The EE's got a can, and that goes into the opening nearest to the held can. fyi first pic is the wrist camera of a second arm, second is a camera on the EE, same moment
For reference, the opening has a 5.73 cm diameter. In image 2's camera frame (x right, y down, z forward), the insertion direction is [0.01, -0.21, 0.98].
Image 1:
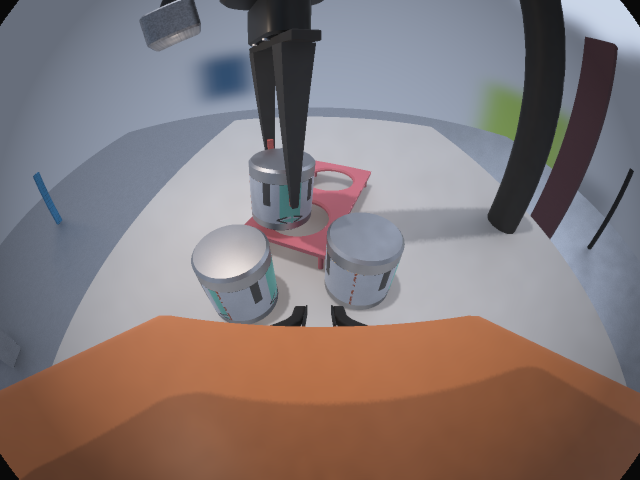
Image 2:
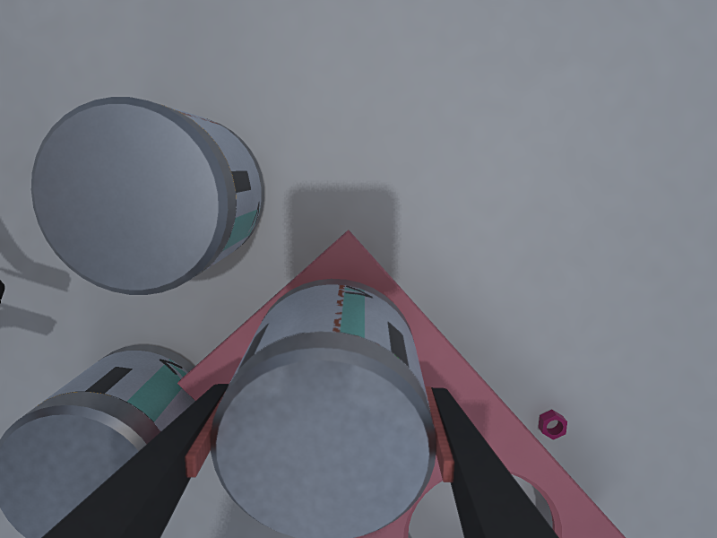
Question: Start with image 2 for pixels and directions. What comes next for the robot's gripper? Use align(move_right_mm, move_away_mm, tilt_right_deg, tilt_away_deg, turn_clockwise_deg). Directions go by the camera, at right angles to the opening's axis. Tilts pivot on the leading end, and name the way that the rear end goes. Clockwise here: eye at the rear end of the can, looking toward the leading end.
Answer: align(2.3, 16.7, -1, -5, 0)
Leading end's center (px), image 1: (281, 213)
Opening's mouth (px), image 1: (299, 215)
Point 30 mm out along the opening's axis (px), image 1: (297, 187)
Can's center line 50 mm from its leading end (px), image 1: (281, 162)
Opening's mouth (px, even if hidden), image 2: (337, 388)
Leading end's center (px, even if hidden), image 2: (335, 351)
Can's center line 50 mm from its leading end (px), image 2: (323, 445)
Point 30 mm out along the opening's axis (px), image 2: (331, 433)
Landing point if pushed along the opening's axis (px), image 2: (336, 344)
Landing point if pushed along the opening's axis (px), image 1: (282, 219)

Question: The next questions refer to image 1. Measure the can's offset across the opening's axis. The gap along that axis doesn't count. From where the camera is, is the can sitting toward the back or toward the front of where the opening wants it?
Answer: front
